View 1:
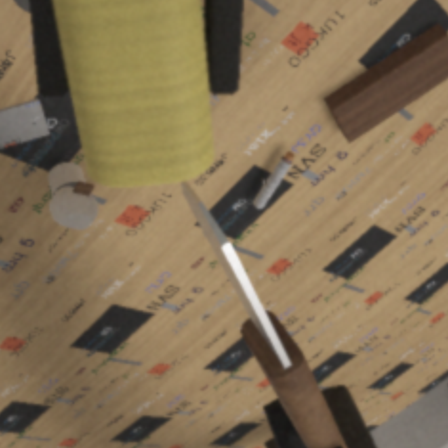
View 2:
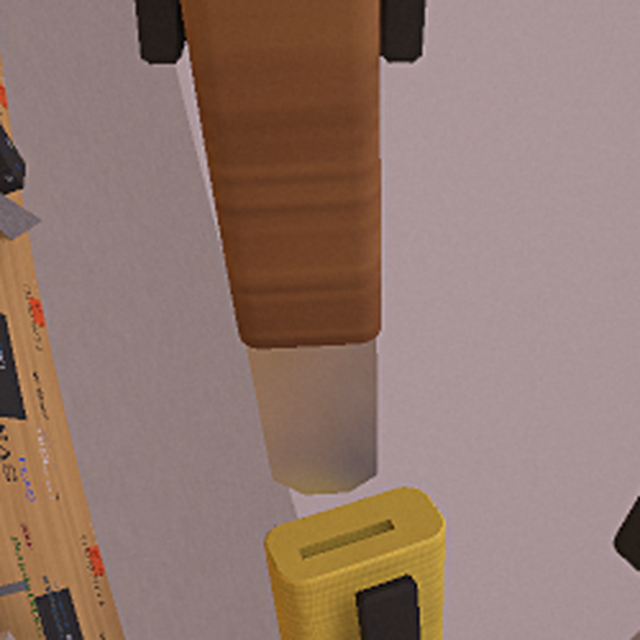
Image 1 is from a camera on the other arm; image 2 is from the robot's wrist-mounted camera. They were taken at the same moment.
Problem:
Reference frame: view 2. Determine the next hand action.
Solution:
Tilt the held knife's rear end 18° farther from the camera, pivoting on its leading end. Roll it 20° counterclockwise, as seen from its rear end. Shift the held knife 3.5 mm right and 5.4 mm farther from the camera. Then slide it straight in.
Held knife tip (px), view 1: [190, 190]
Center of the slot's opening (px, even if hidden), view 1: [159, 112]
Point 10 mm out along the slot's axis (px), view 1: [165, 159]
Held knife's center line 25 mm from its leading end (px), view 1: [230, 266]
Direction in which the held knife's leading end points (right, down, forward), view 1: [-0.38, -0.71, -0.59]
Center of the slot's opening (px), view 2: [346, 539]
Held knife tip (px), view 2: [326, 492]
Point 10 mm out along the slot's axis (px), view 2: [344, 509]
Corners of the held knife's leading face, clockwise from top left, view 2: [304, 491], [348, 489], [348, 492], [305, 495]
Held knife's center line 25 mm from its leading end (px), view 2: [320, 430]
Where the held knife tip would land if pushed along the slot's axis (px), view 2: [333, 557]
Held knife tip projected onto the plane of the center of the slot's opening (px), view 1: [180, 97]
